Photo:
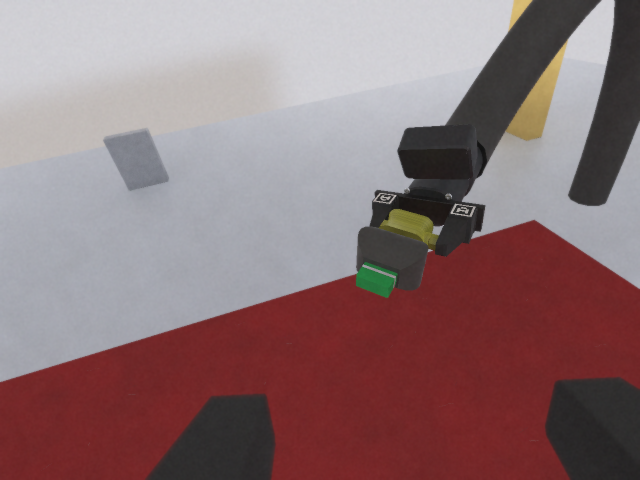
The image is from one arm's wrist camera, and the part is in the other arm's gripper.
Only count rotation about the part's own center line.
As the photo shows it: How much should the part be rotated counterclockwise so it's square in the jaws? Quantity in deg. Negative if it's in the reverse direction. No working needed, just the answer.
7

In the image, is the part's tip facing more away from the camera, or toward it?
Toward

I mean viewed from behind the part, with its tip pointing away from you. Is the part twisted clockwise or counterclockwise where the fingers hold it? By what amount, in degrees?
7 degrees counterclockwise
